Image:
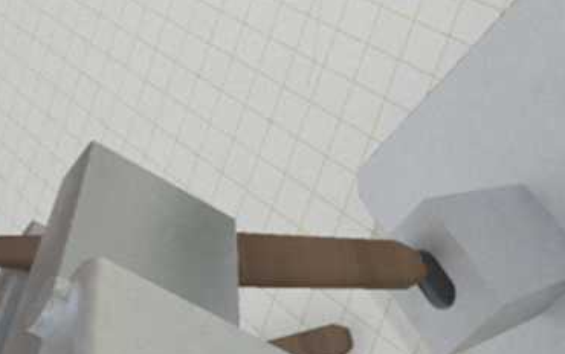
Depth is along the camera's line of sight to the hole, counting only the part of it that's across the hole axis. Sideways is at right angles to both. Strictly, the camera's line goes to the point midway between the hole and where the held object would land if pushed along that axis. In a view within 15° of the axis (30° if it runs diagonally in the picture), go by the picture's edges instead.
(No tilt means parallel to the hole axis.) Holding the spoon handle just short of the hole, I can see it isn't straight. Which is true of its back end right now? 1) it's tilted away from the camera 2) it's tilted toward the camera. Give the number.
1
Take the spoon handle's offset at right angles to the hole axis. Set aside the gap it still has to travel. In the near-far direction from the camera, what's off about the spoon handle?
It's too far from the camera.
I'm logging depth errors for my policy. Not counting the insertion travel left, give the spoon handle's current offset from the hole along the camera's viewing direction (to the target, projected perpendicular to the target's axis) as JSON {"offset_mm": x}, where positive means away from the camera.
{"offset_mm": 1}
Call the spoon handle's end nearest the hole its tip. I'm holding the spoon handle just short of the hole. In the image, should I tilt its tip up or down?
Up
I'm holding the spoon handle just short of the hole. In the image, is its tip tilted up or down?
Down
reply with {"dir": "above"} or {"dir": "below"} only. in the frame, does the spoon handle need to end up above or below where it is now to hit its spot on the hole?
{"dir": "below"}
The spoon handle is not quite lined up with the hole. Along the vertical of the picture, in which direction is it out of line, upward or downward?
Upward
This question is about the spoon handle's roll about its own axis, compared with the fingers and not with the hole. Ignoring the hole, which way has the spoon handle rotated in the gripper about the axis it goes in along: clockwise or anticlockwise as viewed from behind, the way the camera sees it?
clockwise
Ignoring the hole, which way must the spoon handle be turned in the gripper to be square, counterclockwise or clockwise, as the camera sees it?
It must be turned counterclockwise in the gripper.
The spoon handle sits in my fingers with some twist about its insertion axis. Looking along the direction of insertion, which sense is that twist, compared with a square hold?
Clockwise
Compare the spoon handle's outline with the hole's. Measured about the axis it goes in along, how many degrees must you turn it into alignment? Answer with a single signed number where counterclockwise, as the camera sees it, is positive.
+5 degrees
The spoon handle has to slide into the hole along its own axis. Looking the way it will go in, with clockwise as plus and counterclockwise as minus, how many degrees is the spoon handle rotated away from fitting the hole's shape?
+5°
